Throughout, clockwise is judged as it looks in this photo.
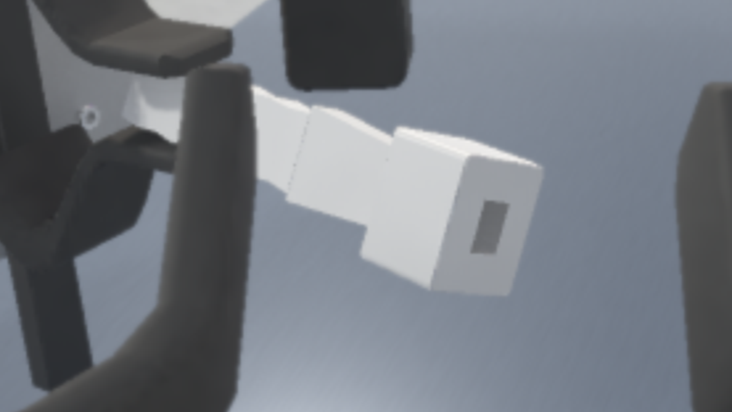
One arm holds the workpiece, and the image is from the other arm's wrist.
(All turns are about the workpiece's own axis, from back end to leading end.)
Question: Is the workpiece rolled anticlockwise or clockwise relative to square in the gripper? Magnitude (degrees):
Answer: 27° clockwise
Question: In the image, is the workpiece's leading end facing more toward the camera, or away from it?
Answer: toward
